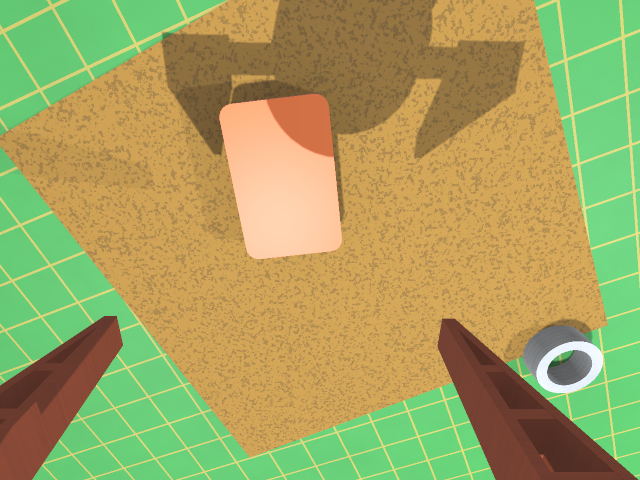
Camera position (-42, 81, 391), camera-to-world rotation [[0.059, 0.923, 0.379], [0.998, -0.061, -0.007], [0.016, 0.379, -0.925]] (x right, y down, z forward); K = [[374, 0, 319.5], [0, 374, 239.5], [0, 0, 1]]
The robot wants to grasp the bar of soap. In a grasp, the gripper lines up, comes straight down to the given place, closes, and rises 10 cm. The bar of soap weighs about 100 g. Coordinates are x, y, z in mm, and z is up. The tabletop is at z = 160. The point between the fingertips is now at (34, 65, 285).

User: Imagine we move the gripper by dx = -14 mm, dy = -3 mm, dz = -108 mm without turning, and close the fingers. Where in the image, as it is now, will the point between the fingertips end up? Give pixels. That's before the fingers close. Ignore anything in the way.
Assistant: (287, 202)

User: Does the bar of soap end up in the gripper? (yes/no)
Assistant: yes

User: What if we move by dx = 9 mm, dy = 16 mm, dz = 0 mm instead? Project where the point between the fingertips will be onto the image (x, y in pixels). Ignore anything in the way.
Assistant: (330, 351)

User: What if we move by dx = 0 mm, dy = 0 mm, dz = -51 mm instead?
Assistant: (289, 266)

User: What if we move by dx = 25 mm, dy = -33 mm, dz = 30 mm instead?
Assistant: (170, 471)

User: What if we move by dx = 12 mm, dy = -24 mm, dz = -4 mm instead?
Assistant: (220, 356)

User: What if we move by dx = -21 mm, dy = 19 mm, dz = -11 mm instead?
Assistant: (333, 259)

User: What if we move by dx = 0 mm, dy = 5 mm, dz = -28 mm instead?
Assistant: (298, 290)

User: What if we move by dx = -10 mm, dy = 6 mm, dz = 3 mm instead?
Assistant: (294, 309)

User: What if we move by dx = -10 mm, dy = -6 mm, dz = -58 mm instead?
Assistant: (275, 241)
